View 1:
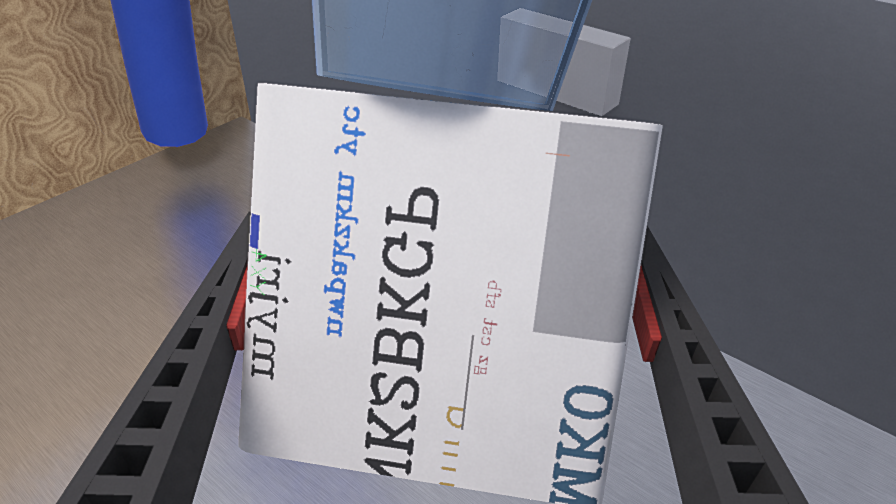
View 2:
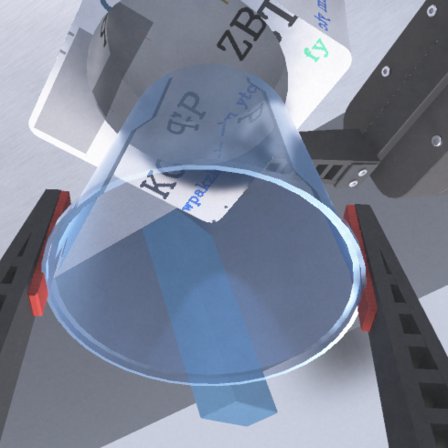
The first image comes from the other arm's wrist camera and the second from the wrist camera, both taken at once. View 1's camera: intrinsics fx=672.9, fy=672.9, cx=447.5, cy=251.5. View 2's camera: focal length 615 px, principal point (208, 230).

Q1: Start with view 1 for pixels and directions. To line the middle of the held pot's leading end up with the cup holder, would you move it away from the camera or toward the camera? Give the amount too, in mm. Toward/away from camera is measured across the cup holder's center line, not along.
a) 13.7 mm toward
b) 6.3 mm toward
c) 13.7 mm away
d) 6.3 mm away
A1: c
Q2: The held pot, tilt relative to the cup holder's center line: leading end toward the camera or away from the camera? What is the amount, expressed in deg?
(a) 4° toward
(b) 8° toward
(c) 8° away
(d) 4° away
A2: d
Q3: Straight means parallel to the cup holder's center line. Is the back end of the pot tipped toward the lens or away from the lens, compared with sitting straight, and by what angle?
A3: Toward the lens, 4°
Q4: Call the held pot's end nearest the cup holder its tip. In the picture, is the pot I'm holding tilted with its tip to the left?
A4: Yes
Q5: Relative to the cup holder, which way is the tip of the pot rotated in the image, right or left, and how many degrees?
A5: Left, 3 degrees
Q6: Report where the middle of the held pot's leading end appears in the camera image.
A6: (435, 92)
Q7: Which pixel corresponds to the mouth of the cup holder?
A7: (490, 113)
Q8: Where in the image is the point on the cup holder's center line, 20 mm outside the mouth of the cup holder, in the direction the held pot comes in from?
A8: (500, 24)
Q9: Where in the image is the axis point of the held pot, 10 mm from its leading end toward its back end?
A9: (442, 44)
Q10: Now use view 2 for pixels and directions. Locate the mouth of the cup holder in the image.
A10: (186, 84)
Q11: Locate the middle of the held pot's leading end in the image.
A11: (210, 139)
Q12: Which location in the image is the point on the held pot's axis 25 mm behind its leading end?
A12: (208, 190)
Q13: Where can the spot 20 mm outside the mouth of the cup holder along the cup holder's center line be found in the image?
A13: (176, 121)
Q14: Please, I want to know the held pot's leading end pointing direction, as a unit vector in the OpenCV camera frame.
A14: [0.03, -0.67, 0.74]
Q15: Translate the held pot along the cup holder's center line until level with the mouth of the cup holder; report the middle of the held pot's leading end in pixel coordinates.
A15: (211, 134)
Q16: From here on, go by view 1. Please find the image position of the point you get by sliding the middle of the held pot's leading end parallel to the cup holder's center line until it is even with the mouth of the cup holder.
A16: (434, 104)
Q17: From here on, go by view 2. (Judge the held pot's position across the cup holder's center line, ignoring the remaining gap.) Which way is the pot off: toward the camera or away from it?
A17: Away from the camera, 15.2 mm.
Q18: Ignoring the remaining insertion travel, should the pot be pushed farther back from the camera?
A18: No.
